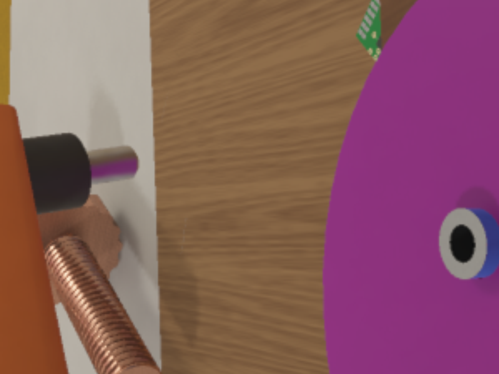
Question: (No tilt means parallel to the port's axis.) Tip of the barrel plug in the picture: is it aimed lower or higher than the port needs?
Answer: higher

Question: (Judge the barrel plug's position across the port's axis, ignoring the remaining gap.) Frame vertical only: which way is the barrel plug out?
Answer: Toward the top

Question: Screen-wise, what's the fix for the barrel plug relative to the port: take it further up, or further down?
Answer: Take it further down on the screen.

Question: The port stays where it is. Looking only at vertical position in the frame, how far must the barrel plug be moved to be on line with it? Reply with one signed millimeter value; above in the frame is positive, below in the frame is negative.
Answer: -13.8 mm

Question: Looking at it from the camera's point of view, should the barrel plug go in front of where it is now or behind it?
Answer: front

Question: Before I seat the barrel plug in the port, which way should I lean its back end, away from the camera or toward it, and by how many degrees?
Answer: Away from the camera, by 9 degrees.
